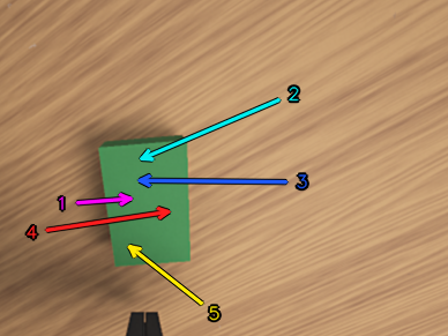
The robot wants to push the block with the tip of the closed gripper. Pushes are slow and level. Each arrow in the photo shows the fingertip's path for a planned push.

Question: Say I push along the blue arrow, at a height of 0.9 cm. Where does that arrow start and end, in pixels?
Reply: From (285, 181) to (140, 180)

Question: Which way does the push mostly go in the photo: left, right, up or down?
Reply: left

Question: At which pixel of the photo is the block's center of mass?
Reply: (147, 201)

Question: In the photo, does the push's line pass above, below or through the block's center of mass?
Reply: Above it

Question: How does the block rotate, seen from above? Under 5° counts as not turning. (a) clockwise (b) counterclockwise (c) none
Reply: b
